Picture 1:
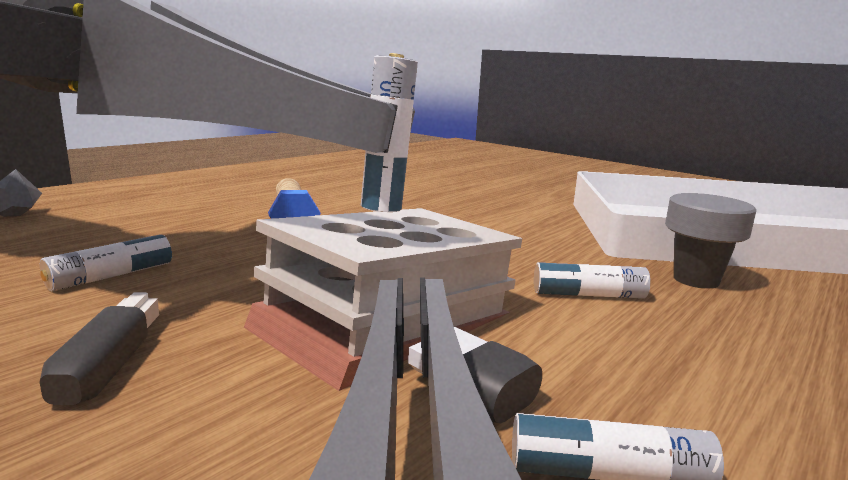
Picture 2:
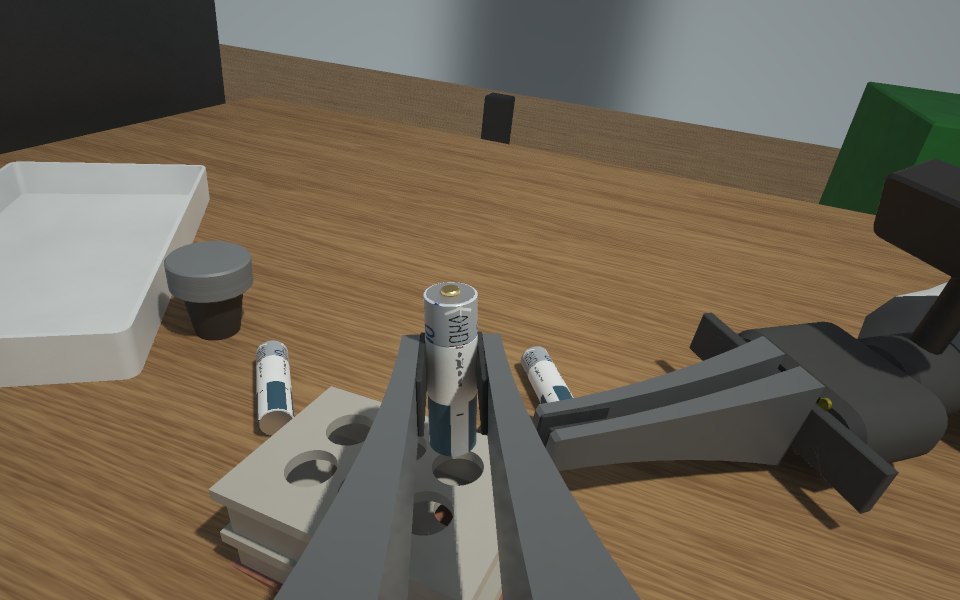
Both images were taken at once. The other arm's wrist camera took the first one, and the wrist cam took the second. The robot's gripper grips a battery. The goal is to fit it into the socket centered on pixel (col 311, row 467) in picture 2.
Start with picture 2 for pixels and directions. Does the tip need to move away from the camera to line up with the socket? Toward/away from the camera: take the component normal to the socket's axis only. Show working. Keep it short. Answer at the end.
Picture 2: tip at (452, 441), socket at (311, 467)
Picture 1: tip at (381, 208), socket at (420, 220)
Let g be the gap along the axis, d the offset away from picture 2's camera, and s the offset to the right in picture 2
s ≈ 43.4 mm
In picture 2 it looks -1.7 mm out along the axis: 0.75 g + 0.65 d - 0.1 s = -1.7
In picture 1 it looks -14.0 mm across the axis (right is positive): 0.99 d - 0.11 s = -14.0
Solving: g = 11.6 mm, d = -9.3 mm
So: Yes
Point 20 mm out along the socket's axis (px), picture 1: (425, 174)
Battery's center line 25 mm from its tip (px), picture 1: (388, 135)
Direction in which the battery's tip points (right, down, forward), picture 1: [-0.12, 0.96, 0.24]
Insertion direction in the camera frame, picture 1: [-0.12, 0.96, 0.24]
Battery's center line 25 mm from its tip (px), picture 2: (451, 371)
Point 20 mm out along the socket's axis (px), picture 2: (302, 416)
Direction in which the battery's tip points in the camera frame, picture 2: [0.00, 0.89, 0.45]
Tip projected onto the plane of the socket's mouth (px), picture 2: (453, 469)
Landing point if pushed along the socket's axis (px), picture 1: (377, 240)

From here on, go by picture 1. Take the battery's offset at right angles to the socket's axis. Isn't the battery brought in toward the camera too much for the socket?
Yes
